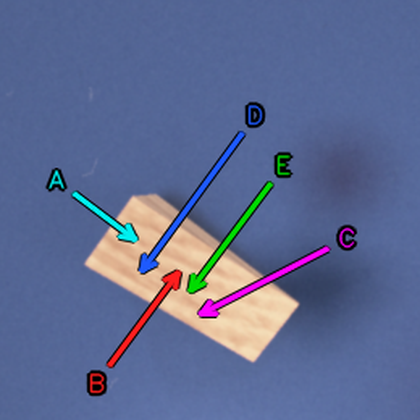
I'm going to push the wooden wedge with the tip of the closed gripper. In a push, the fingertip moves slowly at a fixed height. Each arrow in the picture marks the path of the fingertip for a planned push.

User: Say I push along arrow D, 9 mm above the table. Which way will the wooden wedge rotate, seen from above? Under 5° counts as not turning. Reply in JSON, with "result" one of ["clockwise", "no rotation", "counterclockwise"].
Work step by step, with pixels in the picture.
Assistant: The push goes from [241, 134] to [142, 270].
In the picture, it goes mostly down.
The center of mass is at [180, 267].
The push's line passes left of the center of mass.
Pushing down, left of the center of mass, turns it counterclockwise.
Answer: {"result": "counterclockwise"}
